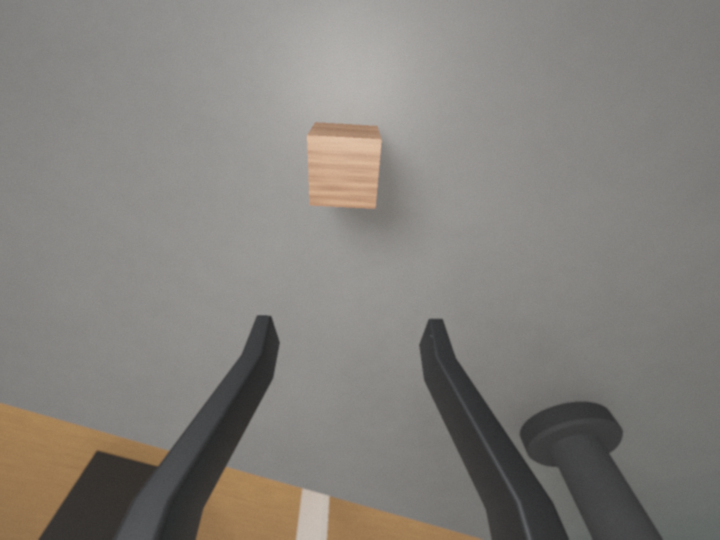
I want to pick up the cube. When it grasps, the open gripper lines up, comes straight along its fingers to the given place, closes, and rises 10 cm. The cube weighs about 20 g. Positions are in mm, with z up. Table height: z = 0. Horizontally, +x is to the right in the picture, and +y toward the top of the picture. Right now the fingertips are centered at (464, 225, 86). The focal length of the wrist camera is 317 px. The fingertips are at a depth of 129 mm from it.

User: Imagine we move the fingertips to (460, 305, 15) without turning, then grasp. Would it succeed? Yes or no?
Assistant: No

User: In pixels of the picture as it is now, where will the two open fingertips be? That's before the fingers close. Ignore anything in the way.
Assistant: (274, 89) and (407, 94)

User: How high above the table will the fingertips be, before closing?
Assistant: 15 mm

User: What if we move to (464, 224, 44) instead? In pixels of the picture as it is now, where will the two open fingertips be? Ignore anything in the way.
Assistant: (292, 274) and (408, 277)

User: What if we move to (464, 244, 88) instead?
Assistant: (267, 295) and (429, 299)

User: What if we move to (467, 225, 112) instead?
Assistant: (269, 386) and (446, 388)

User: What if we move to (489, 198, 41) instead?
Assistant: (343, 307) and (447, 309)

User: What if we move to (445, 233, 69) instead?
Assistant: (236, 290) and (374, 293)

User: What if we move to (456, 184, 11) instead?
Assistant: (297, 294) and (385, 296)

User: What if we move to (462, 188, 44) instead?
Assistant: (297, 325) and (400, 327)

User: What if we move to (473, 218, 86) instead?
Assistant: (300, 342) and (442, 345)
